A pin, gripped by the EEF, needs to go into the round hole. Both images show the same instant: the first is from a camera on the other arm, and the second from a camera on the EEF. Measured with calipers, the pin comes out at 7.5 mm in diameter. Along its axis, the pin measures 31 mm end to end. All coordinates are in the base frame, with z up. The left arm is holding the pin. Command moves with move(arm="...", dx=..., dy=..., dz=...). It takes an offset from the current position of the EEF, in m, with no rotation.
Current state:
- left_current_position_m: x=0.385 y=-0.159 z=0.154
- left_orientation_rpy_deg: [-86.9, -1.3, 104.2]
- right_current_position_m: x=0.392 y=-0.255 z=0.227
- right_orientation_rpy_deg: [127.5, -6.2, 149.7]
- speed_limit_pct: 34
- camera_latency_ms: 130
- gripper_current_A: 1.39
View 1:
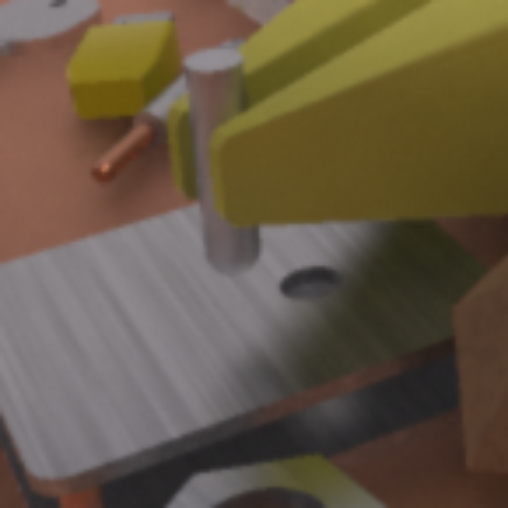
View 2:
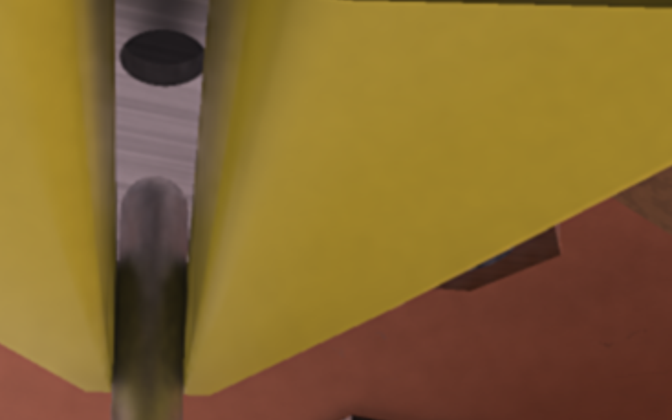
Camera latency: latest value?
130 ms

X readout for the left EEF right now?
0.385 m
